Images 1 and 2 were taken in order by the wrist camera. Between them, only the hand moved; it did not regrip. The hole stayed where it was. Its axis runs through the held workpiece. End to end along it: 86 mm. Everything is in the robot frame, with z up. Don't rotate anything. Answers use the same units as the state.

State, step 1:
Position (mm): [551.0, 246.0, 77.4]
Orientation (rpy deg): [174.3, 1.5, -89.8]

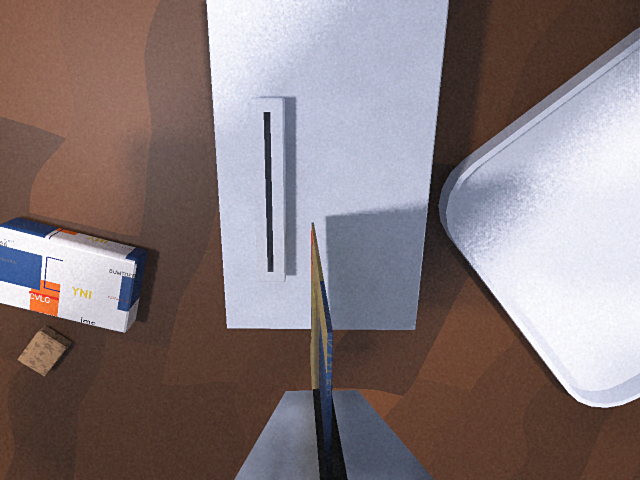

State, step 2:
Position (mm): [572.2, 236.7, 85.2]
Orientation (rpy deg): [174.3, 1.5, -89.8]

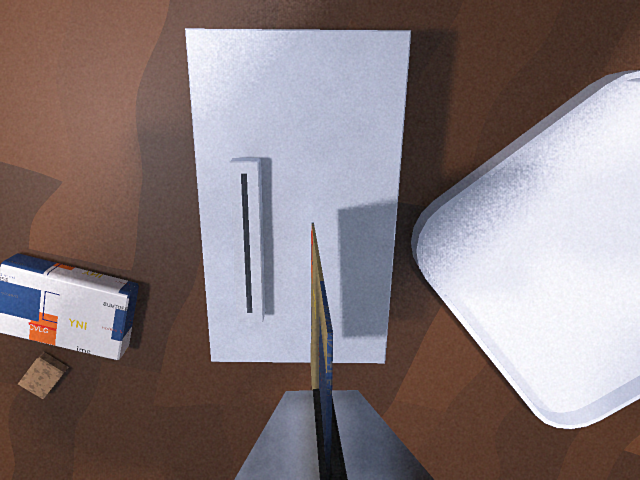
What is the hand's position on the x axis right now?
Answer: 572.2
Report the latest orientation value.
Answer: [174.3, 1.5, -89.8]
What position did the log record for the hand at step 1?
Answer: [551.0, 246.0, 77.4]
